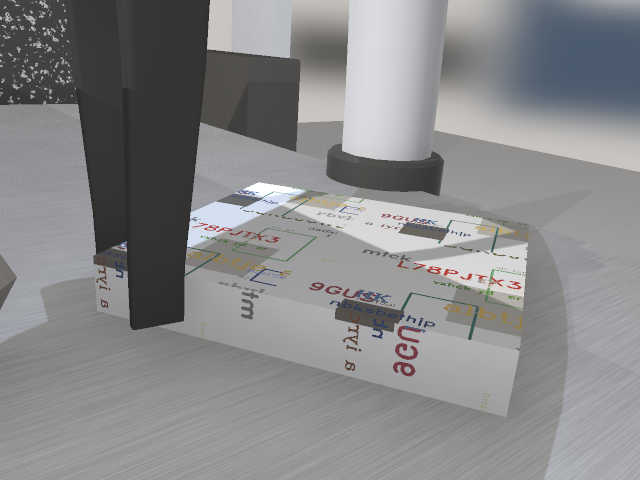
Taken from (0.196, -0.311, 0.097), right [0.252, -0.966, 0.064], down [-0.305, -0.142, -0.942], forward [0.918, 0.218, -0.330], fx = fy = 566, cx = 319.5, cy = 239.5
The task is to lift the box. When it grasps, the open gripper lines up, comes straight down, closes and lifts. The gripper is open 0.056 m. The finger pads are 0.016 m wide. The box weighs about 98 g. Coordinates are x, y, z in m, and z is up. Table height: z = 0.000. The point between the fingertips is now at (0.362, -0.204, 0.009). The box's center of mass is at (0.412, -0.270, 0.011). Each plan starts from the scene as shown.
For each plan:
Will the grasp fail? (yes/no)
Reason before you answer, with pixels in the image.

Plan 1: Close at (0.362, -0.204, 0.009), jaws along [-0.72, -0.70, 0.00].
Open fingertips: (119, 259) and (155, 319)
Their height above the table: 0.009 m
Way in: clear.
The fingers overlap it by 0.012 m from their tips.
They meet a corner or a slope.
That's too steep for friction to hold.
Answer: yes

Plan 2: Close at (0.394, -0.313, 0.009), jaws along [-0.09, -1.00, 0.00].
Open fingertips: (370, 284) and (522, 314)
Their height above the table: 0.009 m
Way in: a finger hits the box at (370, 247).
Answer: yes
